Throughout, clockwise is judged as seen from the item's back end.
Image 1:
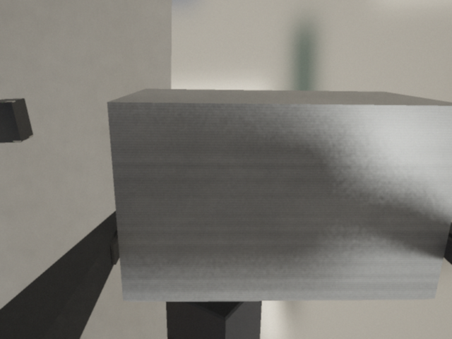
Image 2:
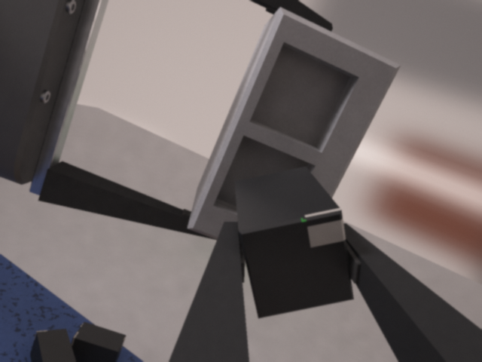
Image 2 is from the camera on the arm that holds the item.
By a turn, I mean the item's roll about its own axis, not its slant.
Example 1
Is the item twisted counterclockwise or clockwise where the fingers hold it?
counterclockwise
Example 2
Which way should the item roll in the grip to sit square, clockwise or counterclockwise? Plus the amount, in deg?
clockwise, 13.3 degrees
